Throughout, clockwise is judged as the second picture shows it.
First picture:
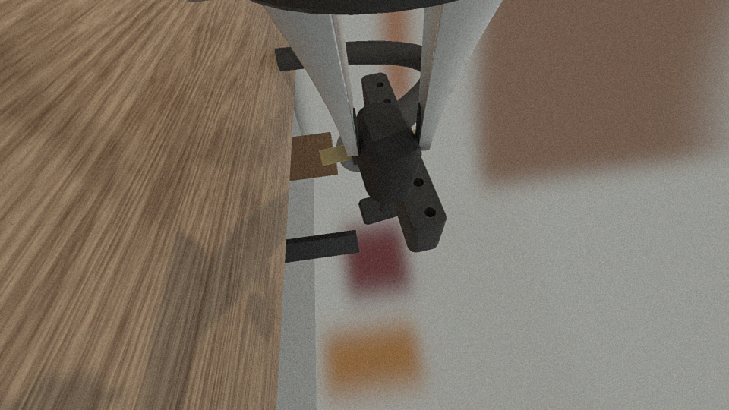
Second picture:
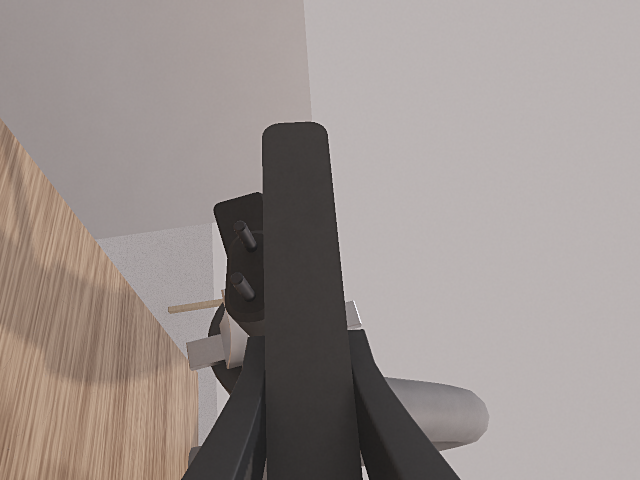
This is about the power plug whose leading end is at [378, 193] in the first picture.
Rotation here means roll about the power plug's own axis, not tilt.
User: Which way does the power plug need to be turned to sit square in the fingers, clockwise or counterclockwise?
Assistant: Counterclockwise
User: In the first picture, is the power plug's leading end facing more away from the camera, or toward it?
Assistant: Away
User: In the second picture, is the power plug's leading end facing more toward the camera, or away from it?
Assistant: Toward
